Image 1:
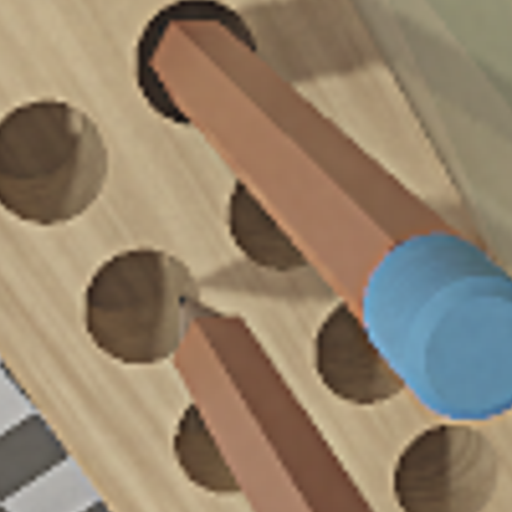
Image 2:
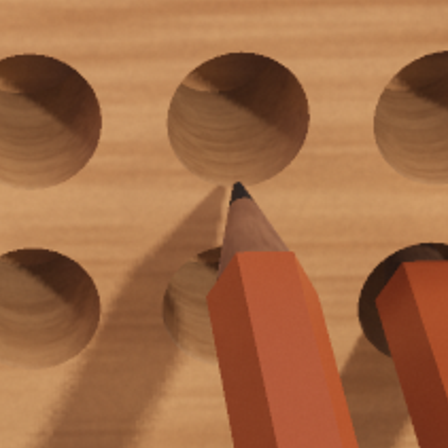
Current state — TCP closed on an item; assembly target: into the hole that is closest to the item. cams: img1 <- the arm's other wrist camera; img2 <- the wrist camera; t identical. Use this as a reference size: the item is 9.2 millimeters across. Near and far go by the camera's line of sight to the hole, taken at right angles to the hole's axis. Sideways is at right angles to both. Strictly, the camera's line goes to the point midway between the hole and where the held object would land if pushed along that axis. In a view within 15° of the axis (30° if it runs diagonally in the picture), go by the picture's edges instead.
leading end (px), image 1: (183, 299)
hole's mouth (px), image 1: (142, 307)
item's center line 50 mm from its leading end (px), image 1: (283, 463)
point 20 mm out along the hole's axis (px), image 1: (173, 364)
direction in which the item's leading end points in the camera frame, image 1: [-0.20, -0.44, 0.87]
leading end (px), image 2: (237, 186)
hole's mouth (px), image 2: (238, 121)
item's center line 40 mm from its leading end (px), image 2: (290, 422)
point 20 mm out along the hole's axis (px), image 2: (262, 223)
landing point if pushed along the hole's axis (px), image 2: (233, 165)
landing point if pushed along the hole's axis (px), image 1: (176, 287)
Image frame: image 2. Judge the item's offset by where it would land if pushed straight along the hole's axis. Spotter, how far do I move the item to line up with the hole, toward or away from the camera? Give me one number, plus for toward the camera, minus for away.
+4.0 mm
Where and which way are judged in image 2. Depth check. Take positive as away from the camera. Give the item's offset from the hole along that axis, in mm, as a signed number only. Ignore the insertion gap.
+4.0
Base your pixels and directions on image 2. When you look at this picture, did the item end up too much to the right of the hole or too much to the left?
left
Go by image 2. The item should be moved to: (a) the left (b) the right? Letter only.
b
